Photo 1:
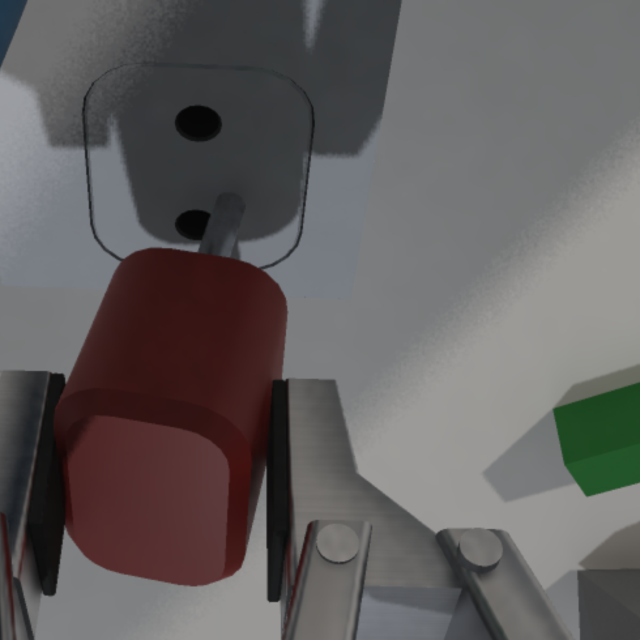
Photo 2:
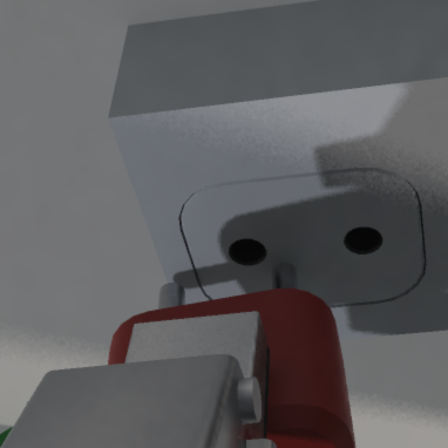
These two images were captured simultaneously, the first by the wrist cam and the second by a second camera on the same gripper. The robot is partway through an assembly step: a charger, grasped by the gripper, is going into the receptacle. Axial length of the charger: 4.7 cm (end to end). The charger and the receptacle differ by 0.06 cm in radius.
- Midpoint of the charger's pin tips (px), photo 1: (229, 253)
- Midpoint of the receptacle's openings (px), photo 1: (197, 176)
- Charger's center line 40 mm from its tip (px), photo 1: (162, 460)
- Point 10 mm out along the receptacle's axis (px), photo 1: (194, 227)
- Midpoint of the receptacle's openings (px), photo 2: (304, 246)
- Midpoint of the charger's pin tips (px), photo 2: (228, 281)
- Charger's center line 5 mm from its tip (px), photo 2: (228, 299)
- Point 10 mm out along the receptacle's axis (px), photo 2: (304, 291)
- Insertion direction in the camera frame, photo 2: [0.02, -0.74, 0.67]
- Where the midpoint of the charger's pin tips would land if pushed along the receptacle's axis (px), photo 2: (228, 275)
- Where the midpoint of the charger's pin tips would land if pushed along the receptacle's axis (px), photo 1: (229, 246)
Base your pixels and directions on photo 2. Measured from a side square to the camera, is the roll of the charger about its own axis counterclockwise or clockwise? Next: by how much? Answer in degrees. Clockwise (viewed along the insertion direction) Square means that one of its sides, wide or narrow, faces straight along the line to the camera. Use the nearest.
Counterclockwise, 12 deg
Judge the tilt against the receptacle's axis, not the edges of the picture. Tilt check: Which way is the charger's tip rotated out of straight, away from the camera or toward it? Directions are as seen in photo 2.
The tip is rotated 12° away from the camera.
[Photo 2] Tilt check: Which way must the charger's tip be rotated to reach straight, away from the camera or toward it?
The tip must be rotated 12° toward the camera.
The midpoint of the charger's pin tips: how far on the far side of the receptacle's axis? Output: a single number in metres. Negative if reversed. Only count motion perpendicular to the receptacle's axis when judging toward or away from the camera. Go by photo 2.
0.008
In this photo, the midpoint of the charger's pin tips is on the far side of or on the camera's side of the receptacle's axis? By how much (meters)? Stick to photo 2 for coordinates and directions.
Far side, 0.008 m
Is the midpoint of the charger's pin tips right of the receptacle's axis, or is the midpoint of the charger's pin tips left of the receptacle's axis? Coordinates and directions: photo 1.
Right
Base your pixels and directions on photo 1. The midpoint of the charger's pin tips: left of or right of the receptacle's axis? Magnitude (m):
Right, 0.005 m
